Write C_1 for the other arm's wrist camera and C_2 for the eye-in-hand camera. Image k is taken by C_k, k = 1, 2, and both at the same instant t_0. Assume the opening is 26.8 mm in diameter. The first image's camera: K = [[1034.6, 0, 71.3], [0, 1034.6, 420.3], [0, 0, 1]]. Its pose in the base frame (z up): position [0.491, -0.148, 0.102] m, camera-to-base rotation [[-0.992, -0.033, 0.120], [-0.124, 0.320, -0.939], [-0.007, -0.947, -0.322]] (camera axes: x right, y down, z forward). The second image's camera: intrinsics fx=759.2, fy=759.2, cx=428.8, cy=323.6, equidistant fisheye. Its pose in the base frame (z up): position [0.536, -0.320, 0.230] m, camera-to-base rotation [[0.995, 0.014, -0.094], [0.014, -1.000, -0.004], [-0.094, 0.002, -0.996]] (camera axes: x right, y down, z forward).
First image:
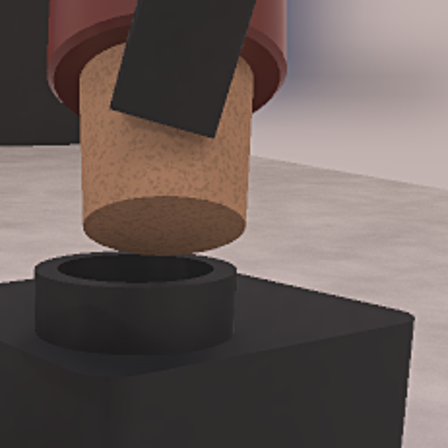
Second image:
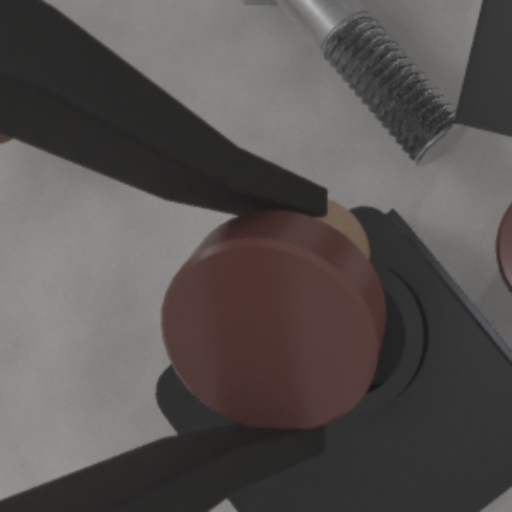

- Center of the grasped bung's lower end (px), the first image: x=163, y=228
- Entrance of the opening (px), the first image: x=135, y=267
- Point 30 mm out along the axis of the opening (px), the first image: x=137, y=82
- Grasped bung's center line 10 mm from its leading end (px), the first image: x=164, y=166
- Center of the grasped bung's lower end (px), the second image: x=310, y=251
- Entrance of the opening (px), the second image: x=343, y=336
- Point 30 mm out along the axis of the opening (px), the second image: x=308, y=339
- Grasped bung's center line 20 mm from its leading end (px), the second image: x=288, y=296
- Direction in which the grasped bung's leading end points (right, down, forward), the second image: [0.06, -0.49, 0.87]
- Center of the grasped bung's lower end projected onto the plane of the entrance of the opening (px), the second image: x=320, y=255
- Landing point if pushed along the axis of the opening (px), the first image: x=162, y=288
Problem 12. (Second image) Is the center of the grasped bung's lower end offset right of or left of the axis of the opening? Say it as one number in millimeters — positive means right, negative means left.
-5.1
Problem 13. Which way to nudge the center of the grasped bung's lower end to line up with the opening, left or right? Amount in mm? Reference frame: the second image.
5.1 mm right
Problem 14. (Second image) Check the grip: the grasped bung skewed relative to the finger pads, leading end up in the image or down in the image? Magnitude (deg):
29.3° up
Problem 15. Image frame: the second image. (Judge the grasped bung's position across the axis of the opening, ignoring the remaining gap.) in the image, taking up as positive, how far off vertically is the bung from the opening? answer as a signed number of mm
+17.5 mm
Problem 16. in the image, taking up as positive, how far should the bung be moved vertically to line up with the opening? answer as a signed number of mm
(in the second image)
-17.5 mm
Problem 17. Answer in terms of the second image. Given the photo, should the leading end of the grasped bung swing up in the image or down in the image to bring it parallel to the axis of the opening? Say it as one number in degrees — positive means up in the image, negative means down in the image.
-29.3
